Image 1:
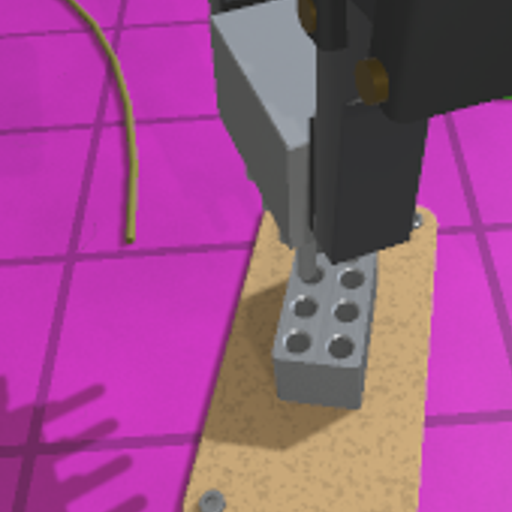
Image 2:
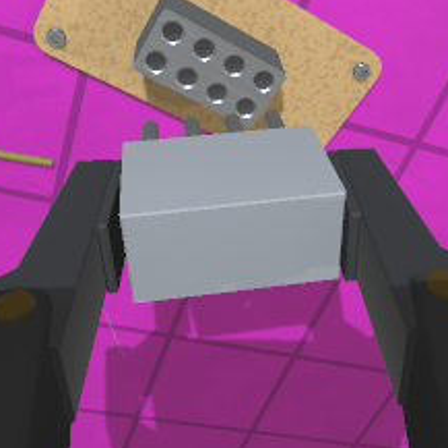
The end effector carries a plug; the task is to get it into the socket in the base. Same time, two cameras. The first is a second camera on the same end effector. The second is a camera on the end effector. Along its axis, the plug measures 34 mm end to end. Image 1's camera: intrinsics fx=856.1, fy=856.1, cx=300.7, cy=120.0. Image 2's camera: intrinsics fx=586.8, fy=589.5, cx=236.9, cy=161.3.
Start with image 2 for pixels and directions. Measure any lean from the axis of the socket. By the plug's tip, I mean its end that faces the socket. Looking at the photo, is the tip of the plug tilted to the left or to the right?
To the left.
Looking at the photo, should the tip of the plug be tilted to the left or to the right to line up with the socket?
To the right.
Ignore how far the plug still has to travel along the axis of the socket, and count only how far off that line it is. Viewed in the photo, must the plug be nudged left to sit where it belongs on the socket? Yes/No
No
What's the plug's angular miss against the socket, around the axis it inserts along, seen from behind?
32.9 degrees counterclockwise
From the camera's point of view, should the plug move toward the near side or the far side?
Toward the near side.
